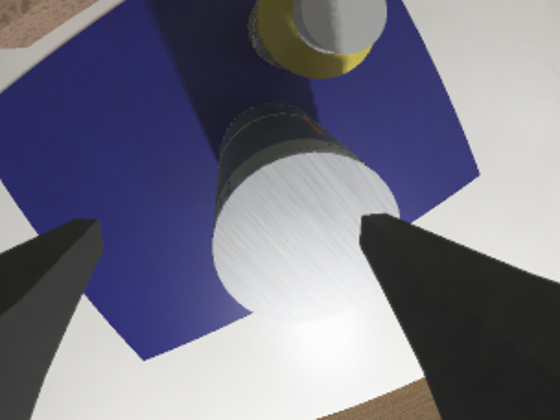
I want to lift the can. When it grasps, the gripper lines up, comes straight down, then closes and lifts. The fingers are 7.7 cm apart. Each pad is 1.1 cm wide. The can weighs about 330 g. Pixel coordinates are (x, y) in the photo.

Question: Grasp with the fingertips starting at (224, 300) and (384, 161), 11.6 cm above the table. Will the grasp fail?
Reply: No
